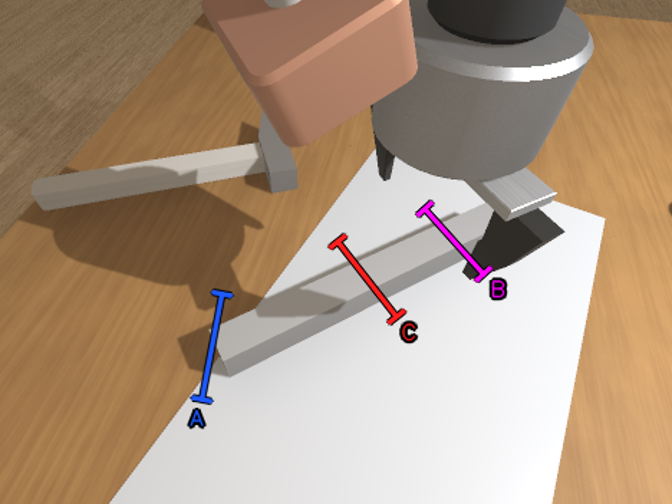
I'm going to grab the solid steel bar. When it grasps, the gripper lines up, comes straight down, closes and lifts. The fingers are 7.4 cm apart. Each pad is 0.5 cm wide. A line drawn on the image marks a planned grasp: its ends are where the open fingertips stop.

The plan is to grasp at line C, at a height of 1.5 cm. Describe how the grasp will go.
It's held firmly, and lifts cleanly.
